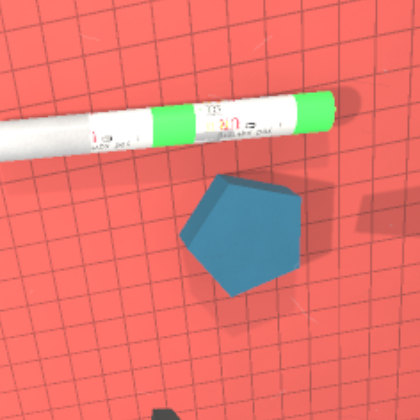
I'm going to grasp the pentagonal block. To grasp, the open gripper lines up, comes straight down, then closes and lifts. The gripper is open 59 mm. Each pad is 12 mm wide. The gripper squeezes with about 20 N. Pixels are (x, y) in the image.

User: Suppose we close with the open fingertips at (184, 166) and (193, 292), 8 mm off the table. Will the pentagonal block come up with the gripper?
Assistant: No.
